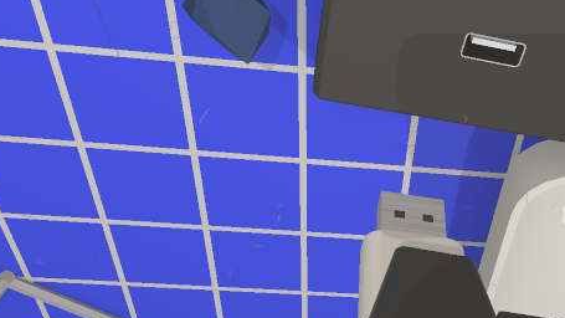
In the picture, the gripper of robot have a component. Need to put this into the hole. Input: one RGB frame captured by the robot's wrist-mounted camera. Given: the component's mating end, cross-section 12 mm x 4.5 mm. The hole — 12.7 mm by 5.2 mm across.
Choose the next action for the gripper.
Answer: Shift the component 19.3 mm to the right and 6.3 mm toward the viewer. Then push it straight in.
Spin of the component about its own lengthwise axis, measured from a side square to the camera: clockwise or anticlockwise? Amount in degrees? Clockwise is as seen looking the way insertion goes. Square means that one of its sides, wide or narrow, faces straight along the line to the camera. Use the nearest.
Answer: 14 deg clockwise
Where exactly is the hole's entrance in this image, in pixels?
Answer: [493, 50]
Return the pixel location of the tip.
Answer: [410, 203]
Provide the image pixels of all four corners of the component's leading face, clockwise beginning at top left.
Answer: [381, 189], [444, 199], [438, 215], [376, 206]
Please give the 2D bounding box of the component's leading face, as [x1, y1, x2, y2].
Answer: [376, 189, 444, 215]
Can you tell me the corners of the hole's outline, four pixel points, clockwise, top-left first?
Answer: [467, 33], [525, 45], [517, 66], [461, 55]
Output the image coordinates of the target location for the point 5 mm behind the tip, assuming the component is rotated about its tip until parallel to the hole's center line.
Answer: [411, 222]
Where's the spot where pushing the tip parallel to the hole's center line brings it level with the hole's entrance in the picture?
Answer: [407, 84]
